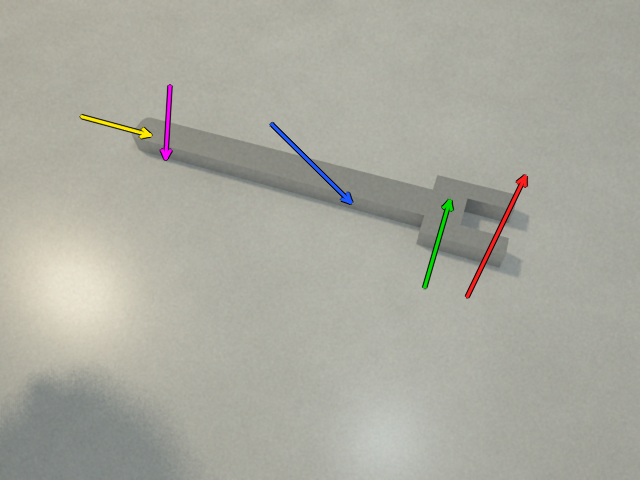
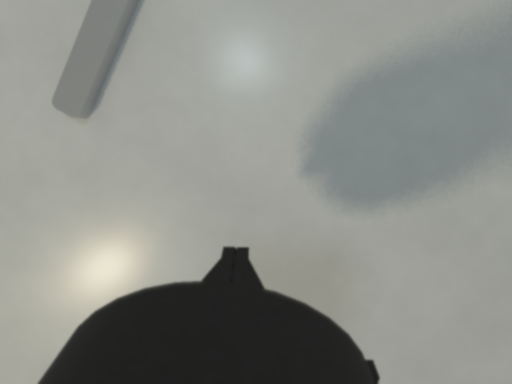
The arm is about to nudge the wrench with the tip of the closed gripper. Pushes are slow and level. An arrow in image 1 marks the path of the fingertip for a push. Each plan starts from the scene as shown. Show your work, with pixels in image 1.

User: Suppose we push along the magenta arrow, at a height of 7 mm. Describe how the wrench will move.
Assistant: Center of mass: [324, 181]
Path: [170, 86] to [165, 158]
Looking along the push, its line passes 95 mm right of the center of mass.
Pushing on the right turns it counterclockwise.
Answer: It slides, and turns counterclockwise by about 15° (seen from above).

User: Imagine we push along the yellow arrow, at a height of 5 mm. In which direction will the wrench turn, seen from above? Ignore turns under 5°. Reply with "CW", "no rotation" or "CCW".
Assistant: Center of mass: [324, 181]
Path: [81, 116] to [149, 135]
The line of the push goes through the center of mass.
That leaves almost no lever to turn it.
Answer: no rotation
